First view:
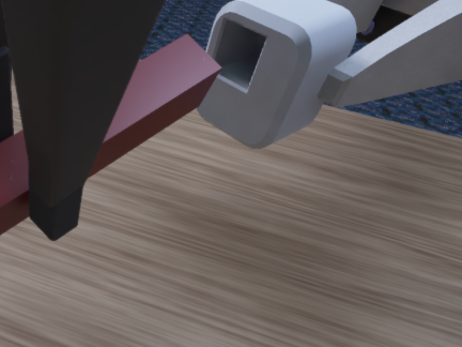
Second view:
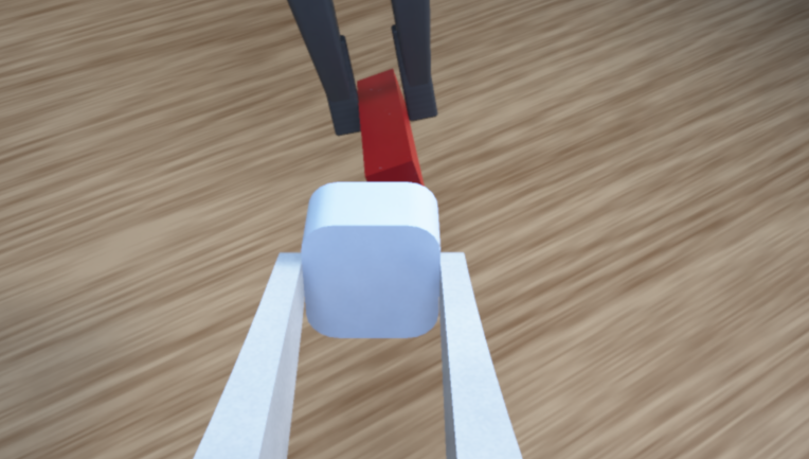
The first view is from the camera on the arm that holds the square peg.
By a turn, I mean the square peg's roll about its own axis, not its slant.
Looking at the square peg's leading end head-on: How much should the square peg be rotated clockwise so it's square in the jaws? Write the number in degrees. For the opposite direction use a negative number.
8.4
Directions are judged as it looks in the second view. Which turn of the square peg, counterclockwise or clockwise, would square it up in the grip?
clockwise
